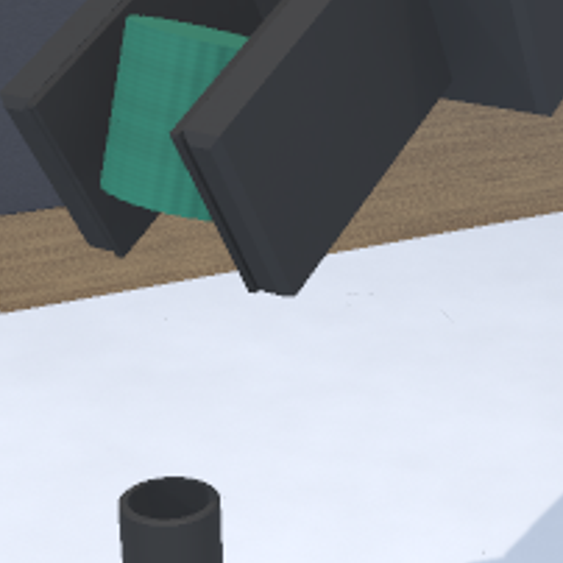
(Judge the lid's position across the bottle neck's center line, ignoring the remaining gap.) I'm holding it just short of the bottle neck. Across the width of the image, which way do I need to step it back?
To the left.
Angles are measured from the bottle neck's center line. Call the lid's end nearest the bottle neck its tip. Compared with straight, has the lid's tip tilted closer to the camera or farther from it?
Closer to the camera.
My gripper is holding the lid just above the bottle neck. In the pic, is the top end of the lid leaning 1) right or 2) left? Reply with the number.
1
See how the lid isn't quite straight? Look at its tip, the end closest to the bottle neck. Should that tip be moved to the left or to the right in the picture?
Right
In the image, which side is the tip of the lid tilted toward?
Left
